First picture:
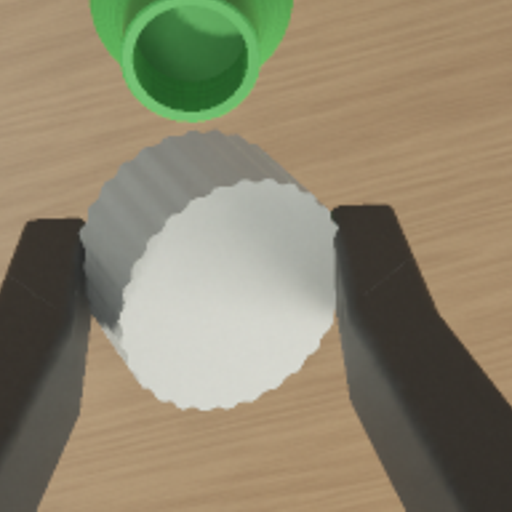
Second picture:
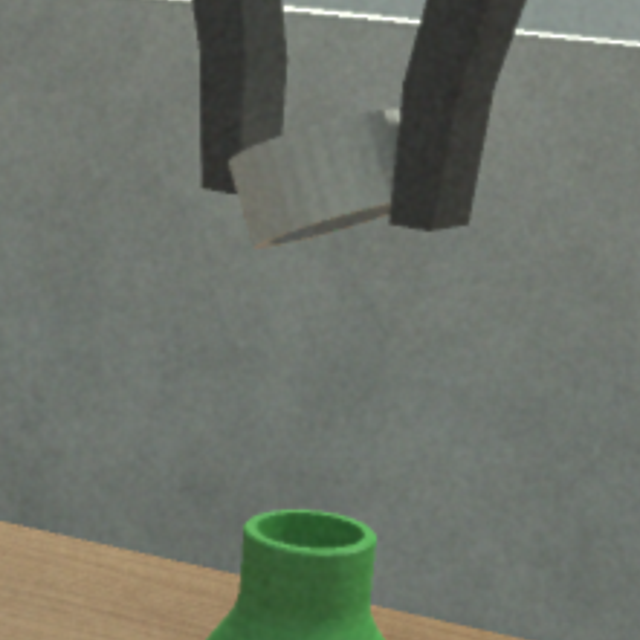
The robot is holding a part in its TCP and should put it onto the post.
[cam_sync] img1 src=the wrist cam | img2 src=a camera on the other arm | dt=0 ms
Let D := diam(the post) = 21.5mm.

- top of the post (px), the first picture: (190, 59)
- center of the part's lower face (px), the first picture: (186, 239)
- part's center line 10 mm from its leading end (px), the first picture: (222, 280)
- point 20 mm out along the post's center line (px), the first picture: (189, 120)
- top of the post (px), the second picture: (310, 530)
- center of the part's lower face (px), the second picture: (340, 223)
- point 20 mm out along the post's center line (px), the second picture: (320, 410)
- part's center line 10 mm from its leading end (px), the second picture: (322, 159)
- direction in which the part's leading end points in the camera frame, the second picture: [0.27, 0.96, 0.05]
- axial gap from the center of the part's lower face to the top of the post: 49.8 mm
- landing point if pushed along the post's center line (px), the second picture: (313, 530)
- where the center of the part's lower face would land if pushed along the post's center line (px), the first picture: (188, 62)
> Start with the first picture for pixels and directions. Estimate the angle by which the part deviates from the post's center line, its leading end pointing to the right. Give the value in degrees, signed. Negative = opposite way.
-25
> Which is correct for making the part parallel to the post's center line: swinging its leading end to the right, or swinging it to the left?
right
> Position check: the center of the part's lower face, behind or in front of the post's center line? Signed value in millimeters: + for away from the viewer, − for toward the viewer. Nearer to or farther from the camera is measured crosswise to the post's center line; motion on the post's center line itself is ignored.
0.5
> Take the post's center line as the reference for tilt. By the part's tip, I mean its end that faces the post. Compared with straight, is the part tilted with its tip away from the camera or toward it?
It's tilted with its tip away from the camera.
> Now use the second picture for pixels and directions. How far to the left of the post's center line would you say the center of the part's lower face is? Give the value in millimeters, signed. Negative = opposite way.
-0.5
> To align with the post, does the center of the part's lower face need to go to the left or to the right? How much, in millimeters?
left, 0.5 mm
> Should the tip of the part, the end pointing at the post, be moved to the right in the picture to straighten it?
No
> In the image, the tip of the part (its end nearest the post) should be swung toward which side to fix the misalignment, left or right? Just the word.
left
